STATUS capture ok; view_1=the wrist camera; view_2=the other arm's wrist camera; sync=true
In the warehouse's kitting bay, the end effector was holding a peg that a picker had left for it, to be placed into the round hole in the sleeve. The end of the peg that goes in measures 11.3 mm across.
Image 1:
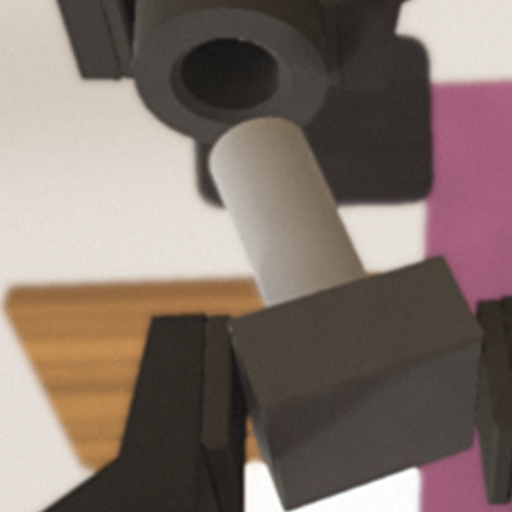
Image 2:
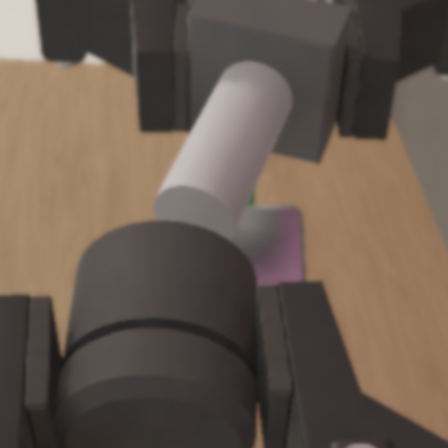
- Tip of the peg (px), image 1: (258, 154)
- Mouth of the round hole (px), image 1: (231, 82)
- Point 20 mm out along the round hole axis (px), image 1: (232, 214)
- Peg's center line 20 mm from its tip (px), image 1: (315, 285)
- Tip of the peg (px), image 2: (193, 219)
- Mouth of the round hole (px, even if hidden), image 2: (166, 284)
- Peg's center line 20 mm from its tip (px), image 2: (239, 127)
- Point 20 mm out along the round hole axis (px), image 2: (175, 175)
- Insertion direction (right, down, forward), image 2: [0.00, 0.78, -0.63]
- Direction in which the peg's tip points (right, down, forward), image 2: [-0.29, 0.72, -0.63]
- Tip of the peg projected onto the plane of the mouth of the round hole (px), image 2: (190, 280)
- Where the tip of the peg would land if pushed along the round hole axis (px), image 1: (256, 86)
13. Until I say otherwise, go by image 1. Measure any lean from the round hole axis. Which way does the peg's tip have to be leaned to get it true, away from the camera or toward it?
Toward
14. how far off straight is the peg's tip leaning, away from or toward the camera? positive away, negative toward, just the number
+3°
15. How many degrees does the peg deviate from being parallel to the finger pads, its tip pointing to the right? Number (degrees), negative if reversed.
-17
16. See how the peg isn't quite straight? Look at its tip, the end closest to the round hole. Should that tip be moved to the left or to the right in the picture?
Right
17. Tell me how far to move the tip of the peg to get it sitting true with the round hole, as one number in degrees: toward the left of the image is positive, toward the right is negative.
-17°
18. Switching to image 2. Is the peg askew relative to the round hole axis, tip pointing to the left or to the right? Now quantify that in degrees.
17° left
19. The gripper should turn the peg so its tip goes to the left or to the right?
So the tip goes to the right.
